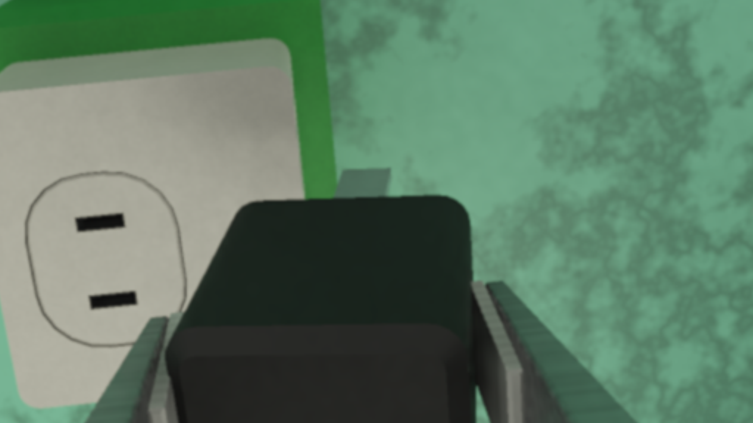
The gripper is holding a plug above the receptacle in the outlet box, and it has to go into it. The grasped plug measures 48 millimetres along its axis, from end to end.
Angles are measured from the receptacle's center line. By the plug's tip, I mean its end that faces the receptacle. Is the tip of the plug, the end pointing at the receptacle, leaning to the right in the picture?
Yes
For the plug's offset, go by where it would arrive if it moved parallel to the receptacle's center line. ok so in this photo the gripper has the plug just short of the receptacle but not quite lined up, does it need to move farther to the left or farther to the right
farther to the left
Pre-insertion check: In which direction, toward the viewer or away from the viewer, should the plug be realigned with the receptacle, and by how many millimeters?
Away from the viewer, 19 mm
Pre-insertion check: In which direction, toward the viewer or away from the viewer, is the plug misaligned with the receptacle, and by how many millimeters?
Toward the viewer, 19 mm
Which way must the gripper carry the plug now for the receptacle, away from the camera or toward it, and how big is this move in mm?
Away from the camera, 19 mm.
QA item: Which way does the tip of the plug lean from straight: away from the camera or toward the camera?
The tip leans 6° toward the camera.
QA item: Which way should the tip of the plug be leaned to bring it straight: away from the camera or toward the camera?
The tip should be leaned 6° away from the camera.
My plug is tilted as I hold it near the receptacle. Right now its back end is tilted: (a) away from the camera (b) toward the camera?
a
